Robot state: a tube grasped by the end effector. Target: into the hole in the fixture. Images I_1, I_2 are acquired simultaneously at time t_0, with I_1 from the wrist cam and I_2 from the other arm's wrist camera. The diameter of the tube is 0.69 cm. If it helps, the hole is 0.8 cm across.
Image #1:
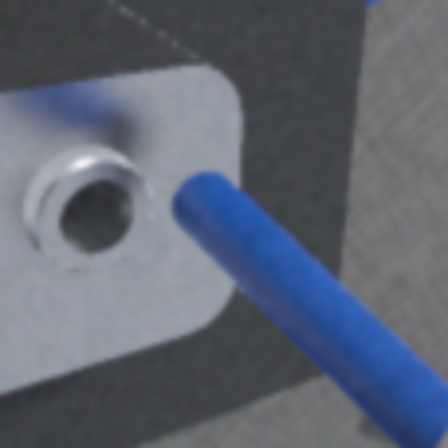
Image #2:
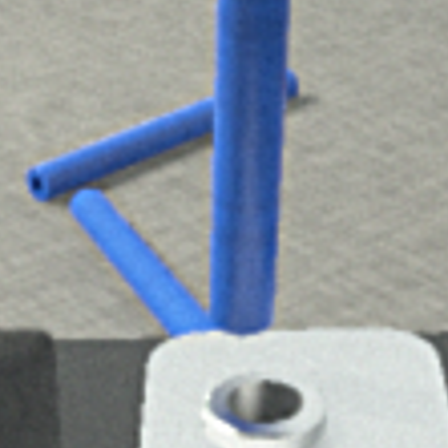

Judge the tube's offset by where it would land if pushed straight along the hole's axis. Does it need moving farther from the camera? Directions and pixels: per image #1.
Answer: No.

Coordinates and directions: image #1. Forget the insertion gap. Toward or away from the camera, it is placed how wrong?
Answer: Too far away from the camera

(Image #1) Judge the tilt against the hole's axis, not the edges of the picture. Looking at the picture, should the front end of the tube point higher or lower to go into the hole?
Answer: lower

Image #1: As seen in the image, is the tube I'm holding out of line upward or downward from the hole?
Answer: upward

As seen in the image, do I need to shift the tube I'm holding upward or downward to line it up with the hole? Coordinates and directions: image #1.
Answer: downward

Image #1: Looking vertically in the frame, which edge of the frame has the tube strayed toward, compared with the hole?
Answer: The top edge
